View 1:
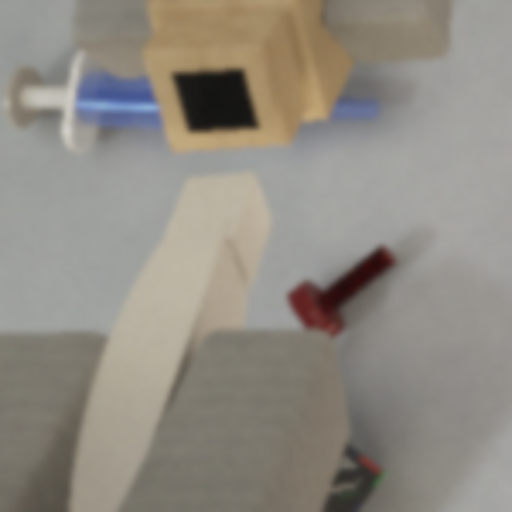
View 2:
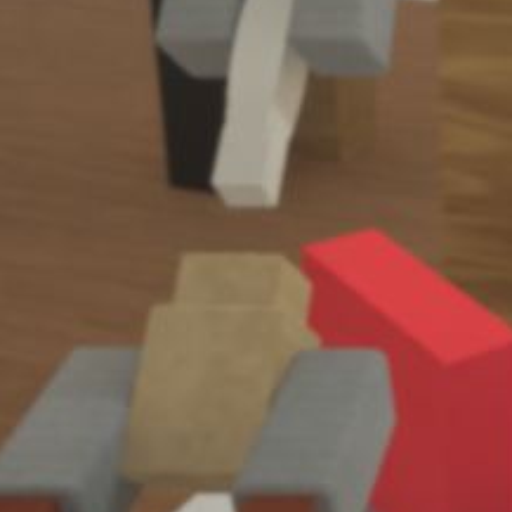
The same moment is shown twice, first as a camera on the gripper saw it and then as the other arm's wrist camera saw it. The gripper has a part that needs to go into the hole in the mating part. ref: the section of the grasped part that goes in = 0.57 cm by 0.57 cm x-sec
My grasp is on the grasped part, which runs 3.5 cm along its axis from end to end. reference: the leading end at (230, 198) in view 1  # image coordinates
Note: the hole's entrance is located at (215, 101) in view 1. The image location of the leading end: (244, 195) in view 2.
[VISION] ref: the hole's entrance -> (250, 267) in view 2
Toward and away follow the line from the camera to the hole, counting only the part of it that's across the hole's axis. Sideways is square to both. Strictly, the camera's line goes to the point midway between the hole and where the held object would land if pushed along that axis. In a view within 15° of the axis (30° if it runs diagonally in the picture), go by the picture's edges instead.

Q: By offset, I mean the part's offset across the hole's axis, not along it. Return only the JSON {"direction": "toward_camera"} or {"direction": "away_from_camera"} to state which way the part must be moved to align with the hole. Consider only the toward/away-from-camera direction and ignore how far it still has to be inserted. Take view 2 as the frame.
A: {"direction": "toward_camera"}
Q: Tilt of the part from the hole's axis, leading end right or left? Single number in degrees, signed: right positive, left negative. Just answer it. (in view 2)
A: -1.1
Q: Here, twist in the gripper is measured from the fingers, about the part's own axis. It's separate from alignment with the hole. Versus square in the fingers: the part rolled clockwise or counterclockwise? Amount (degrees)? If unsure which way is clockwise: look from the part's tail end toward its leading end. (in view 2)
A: 4.2 degrees counterclockwise
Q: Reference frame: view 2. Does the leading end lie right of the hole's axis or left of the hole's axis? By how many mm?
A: 1.9 mm left
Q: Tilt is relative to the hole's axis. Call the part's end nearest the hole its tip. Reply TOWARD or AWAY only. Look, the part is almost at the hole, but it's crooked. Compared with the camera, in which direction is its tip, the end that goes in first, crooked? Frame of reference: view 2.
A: TOWARD
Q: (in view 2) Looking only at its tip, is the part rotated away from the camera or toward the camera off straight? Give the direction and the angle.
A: Toward the camera, 7.7°
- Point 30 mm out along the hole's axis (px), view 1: (89, 319)
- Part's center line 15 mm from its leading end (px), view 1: (184, 330)
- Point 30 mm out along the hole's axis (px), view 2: (290, 31)
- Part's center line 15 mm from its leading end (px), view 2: (265, 88)
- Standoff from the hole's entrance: 9.9 mm
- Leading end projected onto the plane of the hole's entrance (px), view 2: (230, 276)
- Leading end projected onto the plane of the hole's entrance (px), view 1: (264, 133)
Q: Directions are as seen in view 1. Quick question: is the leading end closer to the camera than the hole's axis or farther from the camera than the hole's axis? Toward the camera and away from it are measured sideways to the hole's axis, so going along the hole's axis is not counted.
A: Farther
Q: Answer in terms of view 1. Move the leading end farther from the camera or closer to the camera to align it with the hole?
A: Closer
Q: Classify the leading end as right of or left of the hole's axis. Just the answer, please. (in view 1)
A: Right
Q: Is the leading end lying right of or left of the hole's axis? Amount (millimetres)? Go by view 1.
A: 5.0 mm right
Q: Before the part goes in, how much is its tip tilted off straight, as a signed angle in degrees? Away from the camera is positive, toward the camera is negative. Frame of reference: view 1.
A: -5.2°
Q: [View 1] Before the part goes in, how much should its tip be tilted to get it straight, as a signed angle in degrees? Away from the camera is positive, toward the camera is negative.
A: +5.2°
